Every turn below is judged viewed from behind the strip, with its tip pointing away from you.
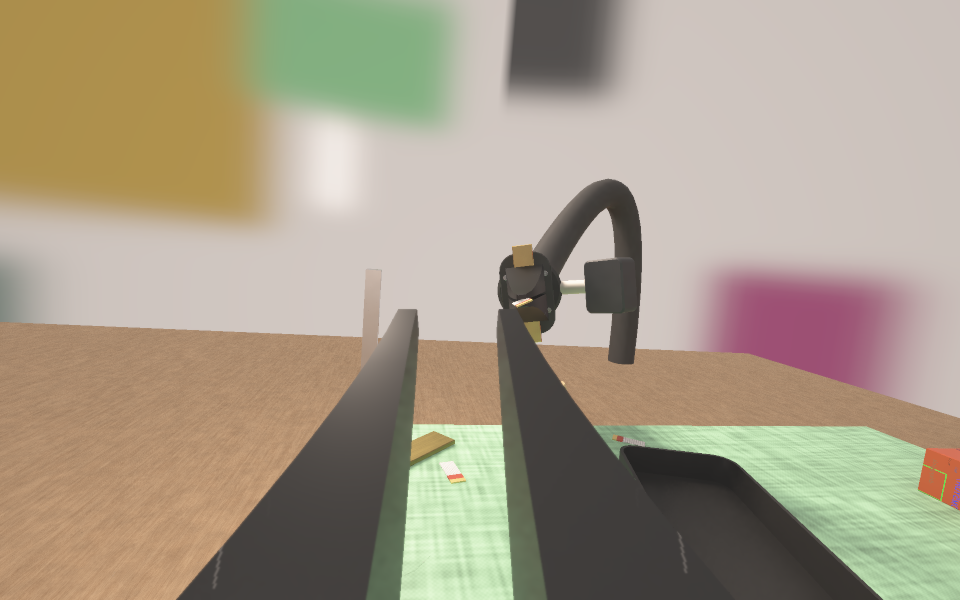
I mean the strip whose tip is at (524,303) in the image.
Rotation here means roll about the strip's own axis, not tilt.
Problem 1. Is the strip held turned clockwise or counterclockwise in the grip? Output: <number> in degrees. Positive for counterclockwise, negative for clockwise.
-16

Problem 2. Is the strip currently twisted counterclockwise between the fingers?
No
